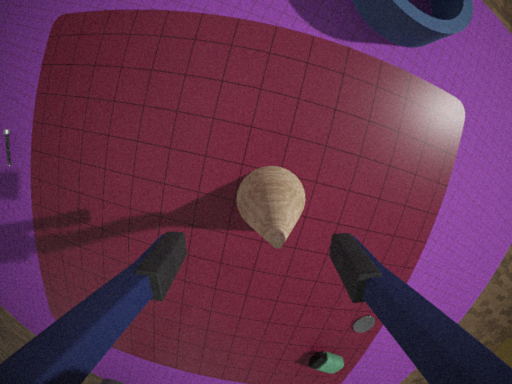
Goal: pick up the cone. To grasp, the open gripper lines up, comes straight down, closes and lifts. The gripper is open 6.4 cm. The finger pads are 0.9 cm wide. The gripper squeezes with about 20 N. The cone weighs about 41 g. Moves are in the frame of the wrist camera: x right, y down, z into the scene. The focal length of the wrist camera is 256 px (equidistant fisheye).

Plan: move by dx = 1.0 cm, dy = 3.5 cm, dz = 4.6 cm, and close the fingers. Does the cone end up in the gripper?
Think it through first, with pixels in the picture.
Open fingertips: (223, 283) and (322, 282)
Their height above the table: 6.1 cm
Way in: clear.
Between the pads: nothing. They close 2.5 cm to the side of it.
Answer: No

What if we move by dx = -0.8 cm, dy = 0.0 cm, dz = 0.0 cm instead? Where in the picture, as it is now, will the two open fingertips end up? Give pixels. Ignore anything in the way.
(168, 243) and (311, 246)

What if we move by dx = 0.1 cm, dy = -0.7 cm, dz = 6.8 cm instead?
(213, 215) and (304, 215)

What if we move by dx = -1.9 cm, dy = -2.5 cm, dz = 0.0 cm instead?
(146, 188) and (288, 189)

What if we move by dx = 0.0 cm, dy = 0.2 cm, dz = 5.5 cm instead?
(208, 230) and (306, 231)
